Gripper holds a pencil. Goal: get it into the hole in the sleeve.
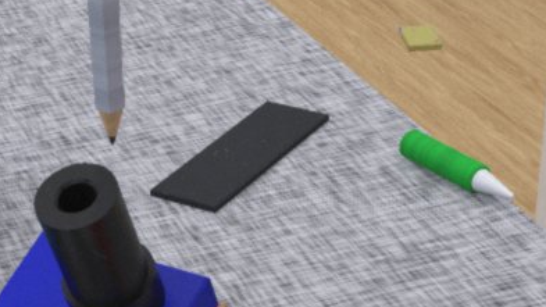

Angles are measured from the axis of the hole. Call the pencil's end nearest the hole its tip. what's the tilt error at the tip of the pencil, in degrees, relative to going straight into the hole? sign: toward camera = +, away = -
+5.6°
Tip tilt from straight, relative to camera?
5.6° toward the camera.
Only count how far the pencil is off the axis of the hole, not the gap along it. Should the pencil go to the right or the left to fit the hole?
It should go to the left.
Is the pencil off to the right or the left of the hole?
It's off to the right.
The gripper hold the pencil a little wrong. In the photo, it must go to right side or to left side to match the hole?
Left side
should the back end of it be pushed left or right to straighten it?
left
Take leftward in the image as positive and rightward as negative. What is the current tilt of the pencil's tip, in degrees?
13.2°
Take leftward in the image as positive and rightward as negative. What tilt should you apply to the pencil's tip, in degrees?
-13.2°
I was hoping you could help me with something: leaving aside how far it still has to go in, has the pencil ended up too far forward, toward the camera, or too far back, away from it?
back
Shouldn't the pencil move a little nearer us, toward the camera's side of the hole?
Yes
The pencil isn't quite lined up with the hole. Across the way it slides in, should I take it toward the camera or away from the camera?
toward
